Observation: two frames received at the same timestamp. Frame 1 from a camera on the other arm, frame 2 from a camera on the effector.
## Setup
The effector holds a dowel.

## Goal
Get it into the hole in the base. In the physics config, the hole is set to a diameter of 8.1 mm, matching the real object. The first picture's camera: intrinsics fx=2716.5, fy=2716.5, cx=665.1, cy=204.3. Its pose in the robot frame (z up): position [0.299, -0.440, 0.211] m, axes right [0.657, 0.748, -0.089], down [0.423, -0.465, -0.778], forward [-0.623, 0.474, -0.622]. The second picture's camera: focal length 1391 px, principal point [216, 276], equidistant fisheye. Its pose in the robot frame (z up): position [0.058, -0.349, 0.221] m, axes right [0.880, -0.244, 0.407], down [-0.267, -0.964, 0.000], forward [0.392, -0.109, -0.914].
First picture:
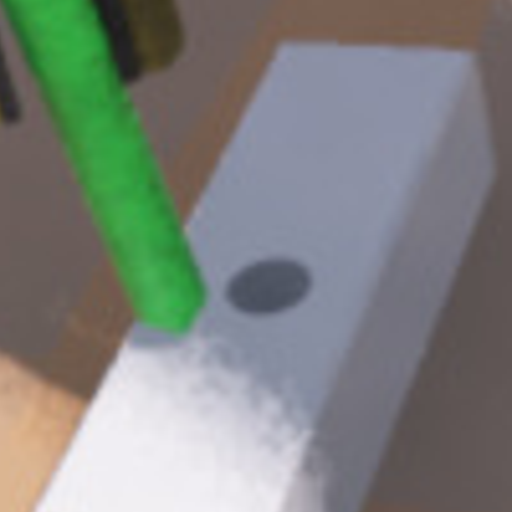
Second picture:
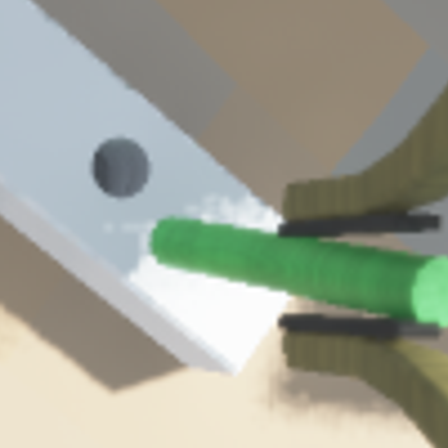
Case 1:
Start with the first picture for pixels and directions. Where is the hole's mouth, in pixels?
[269, 286]
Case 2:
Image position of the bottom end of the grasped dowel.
[183, 328]
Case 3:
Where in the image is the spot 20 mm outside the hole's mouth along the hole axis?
[228, 114]
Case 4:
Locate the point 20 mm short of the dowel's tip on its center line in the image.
[119, 176]
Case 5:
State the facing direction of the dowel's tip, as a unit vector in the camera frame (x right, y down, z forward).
[0.14, 0.68, 0.72]
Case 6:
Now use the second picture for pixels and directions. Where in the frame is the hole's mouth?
[121, 167]
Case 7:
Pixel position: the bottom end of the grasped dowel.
[157, 239]
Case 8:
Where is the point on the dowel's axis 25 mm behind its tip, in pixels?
[258, 258]
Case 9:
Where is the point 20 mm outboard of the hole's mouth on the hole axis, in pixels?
[179, 155]
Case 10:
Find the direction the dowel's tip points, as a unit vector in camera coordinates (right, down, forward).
[-0.50, -0.11, 0.86]
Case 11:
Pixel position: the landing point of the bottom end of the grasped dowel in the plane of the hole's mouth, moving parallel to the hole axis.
[151, 239]
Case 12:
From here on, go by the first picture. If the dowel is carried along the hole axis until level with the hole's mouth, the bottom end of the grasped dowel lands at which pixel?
[188, 347]
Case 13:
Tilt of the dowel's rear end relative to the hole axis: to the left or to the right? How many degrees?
Left, 5°
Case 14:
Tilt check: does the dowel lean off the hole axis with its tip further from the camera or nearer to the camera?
Further
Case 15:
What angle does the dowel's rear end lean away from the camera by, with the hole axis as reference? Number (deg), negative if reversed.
-7
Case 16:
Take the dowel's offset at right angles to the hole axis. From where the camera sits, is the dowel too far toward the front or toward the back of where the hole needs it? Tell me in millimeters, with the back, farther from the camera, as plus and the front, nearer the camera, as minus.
-5.7 mm
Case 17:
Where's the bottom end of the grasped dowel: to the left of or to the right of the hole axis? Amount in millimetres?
Left, 8.5 mm
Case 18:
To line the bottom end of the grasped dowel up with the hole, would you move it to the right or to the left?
Right
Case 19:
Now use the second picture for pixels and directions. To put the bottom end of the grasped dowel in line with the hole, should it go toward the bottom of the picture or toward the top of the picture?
Up
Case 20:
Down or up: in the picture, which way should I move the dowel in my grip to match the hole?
up
